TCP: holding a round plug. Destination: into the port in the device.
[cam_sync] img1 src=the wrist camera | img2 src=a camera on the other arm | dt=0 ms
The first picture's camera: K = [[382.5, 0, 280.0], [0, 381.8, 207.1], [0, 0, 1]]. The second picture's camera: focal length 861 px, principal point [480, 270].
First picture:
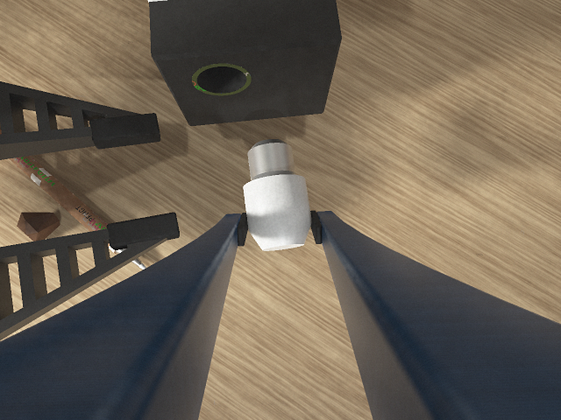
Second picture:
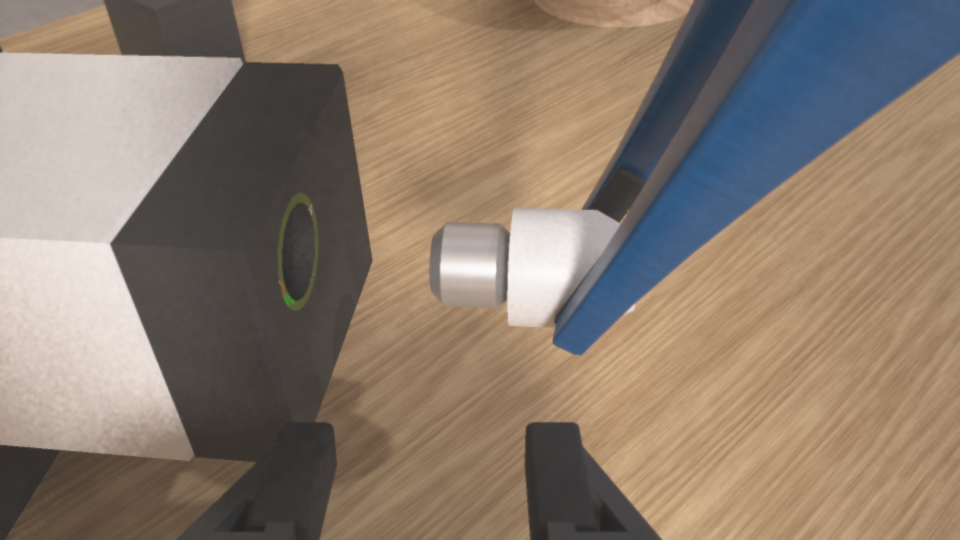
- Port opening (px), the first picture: [221, 80]
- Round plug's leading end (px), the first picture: [268, 145]
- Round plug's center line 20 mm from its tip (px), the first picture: [276, 201]
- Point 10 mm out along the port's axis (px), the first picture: [224, 109]
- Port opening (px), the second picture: [299, 251]
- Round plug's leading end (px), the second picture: [433, 263]
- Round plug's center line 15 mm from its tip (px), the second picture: [517, 266]
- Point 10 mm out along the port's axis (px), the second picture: [359, 254]
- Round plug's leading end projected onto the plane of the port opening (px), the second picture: [331, 257]
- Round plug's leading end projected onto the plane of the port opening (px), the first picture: [263, 95]

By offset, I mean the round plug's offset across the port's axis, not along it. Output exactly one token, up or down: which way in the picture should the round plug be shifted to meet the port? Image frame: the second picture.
up

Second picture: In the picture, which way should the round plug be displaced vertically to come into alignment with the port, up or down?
Up

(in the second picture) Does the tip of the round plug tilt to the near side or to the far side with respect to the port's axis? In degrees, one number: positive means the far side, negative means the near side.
-2.0

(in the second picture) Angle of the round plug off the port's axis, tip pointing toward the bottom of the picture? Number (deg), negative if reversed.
0.6

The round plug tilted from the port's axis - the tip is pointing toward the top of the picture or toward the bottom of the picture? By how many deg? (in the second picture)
0.6° down

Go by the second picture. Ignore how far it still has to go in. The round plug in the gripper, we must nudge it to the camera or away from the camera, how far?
To the camera, 17.5 mm.

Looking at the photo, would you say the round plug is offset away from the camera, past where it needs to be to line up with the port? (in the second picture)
Yes
